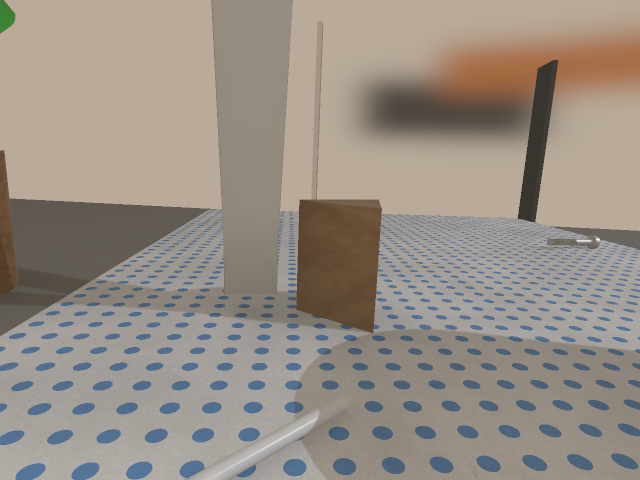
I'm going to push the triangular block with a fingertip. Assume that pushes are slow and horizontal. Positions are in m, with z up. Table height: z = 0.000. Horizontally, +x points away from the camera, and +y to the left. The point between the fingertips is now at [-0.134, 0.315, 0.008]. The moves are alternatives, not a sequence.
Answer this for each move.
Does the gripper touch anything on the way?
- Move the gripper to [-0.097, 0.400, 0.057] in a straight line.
No.
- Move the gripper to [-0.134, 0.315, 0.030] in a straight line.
No.
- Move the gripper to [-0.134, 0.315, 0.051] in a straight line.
No.
